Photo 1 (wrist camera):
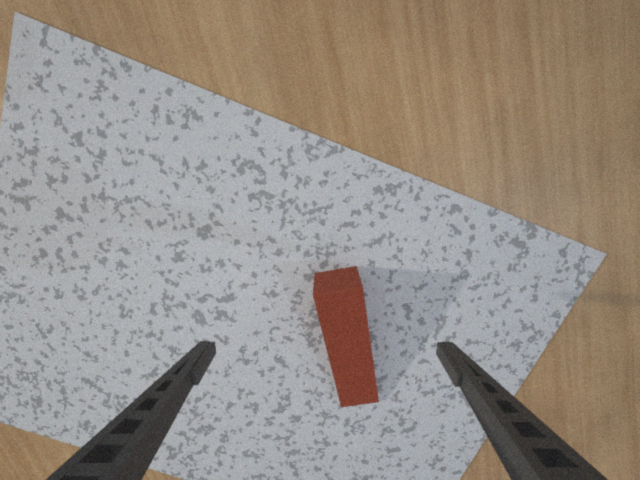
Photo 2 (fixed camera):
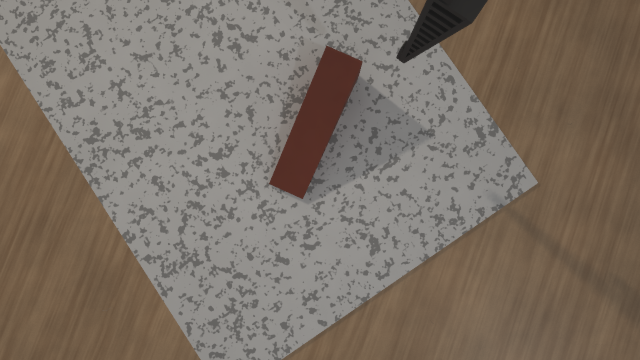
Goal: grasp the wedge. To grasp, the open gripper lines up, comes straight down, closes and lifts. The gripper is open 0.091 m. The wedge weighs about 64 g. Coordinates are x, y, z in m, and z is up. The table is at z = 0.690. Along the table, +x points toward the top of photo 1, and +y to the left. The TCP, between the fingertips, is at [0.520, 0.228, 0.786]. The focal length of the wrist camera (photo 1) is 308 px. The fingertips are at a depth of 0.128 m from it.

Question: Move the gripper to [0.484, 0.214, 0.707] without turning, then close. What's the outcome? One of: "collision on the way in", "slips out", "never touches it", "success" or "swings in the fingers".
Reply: success
